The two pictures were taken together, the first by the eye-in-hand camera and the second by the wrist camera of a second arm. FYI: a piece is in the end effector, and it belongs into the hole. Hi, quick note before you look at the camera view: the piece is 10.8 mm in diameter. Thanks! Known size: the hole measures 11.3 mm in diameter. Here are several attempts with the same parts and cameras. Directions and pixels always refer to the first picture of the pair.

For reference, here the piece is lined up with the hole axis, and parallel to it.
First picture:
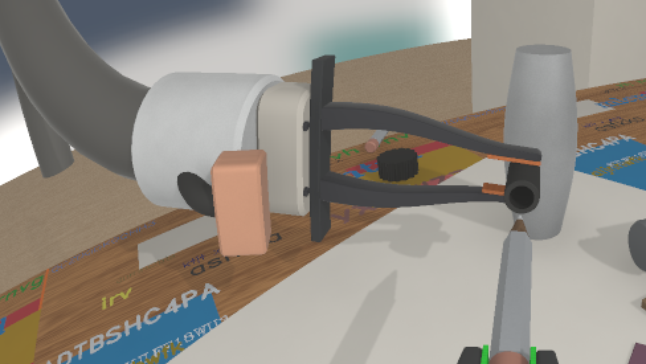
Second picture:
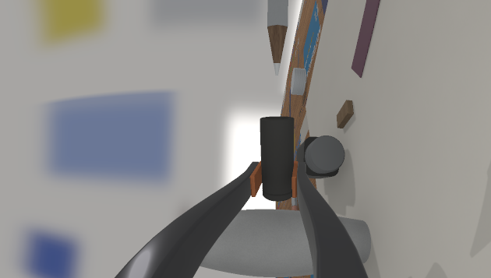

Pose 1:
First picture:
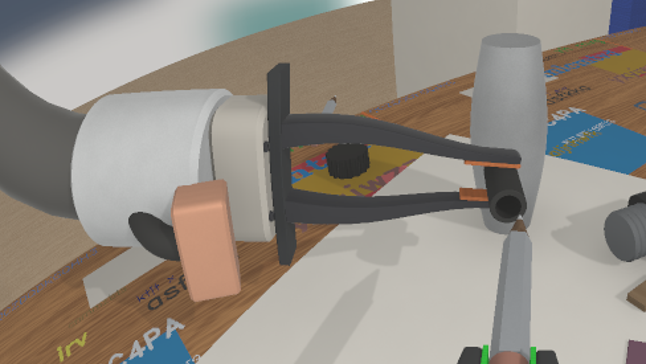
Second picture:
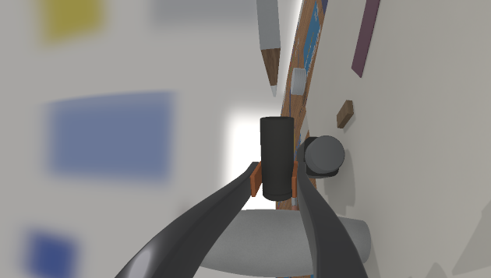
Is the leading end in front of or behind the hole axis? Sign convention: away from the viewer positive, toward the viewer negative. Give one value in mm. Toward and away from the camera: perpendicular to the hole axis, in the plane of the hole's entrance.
0

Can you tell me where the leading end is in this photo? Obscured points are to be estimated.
[520, 216]

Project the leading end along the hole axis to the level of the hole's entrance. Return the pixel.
[517, 204]

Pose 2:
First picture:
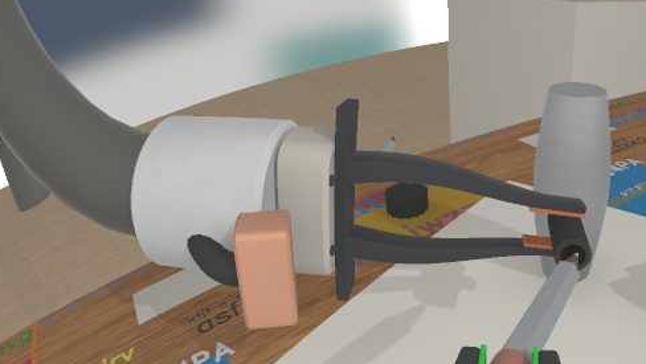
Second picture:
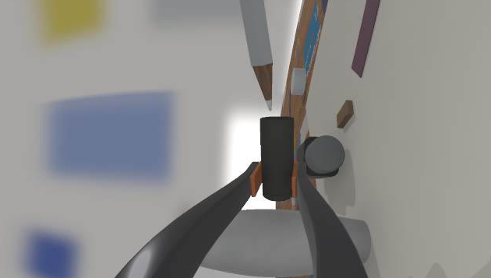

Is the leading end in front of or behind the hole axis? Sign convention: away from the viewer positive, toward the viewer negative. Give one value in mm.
-2

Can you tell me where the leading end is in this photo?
[577, 253]

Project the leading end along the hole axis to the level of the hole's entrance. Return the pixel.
[576, 250]
